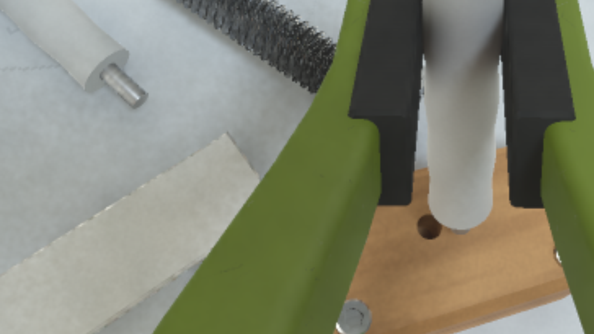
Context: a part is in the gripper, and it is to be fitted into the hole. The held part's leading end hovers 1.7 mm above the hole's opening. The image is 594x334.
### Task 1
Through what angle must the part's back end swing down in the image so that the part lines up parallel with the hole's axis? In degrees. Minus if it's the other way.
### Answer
12

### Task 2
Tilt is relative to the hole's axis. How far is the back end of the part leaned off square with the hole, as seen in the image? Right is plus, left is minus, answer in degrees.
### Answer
-11°

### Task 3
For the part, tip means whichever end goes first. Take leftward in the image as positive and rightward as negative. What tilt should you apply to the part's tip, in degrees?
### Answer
11°

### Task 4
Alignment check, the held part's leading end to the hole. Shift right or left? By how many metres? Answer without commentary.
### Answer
Left, 0.0053 m
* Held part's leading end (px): (460, 225)
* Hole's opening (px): (429, 226)
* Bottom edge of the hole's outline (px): (429, 239)
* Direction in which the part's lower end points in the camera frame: [0.01, 0.64, 0.77]
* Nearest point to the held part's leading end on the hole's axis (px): (431, 224)
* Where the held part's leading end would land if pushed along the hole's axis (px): (458, 227)
